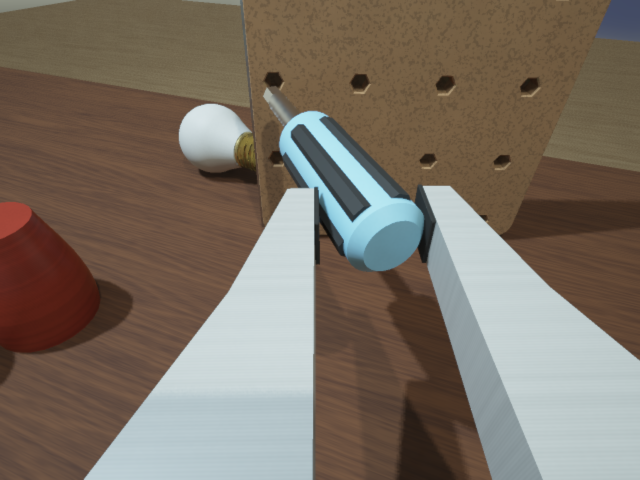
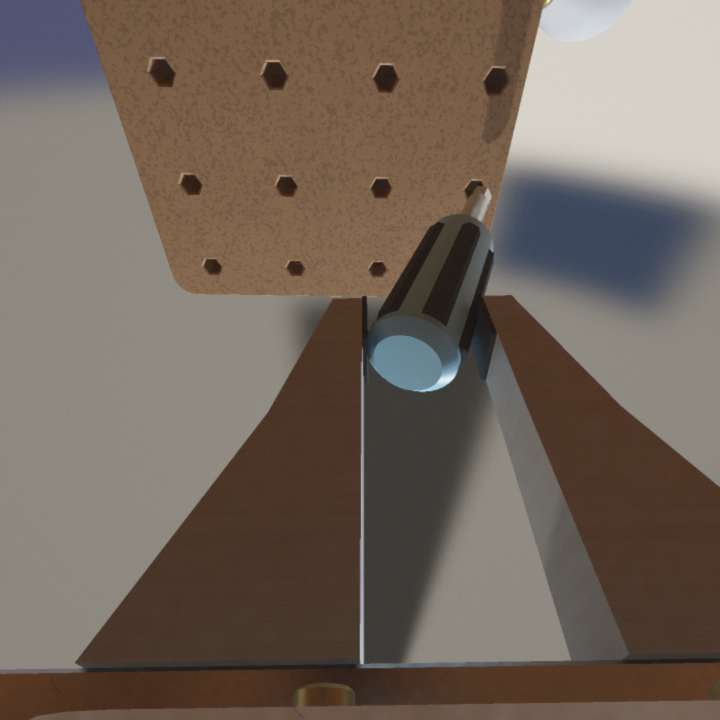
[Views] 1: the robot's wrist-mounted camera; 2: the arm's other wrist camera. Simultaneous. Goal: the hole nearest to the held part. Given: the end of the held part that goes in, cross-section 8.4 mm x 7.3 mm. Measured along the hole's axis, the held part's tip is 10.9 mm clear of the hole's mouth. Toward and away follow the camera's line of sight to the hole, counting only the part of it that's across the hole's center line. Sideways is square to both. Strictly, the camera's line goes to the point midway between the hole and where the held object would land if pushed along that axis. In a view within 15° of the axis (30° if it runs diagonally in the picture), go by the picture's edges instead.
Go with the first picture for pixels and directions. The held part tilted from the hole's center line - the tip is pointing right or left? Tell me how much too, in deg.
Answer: 19.8° left
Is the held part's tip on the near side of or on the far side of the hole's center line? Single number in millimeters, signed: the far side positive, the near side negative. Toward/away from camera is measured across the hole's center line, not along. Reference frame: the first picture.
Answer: 2
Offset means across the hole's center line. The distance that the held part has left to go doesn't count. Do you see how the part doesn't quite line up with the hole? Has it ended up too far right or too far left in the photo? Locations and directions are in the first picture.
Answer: It's ended up too far right.
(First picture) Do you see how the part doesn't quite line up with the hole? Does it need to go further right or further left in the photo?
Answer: It needs to go further left.
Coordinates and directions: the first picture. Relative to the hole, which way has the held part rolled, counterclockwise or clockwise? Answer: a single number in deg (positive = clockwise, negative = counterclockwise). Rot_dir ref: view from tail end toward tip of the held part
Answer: -2.3
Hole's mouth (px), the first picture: (273, 82)
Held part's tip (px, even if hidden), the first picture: (271, 94)
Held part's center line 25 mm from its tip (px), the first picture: (288, 115)
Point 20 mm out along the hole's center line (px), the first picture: (269, 97)
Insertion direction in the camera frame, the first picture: [-0.01, -0.64, 0.77]
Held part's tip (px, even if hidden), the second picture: (481, 195)
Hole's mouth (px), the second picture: (475, 190)
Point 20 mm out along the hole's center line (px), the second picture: (485, 209)
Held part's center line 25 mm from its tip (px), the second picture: (470, 218)
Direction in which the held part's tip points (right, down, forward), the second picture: [0.34, -0.62, 0.71]
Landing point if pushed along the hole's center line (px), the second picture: (475, 185)
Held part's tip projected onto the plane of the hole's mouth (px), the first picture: (273, 86)
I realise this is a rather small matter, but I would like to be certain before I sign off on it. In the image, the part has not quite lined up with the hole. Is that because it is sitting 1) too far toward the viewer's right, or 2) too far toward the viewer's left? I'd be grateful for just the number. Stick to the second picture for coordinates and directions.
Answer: 1
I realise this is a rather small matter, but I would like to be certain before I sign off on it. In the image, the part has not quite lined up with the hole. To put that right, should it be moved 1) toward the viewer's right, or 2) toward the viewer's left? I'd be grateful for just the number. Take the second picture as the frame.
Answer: 2
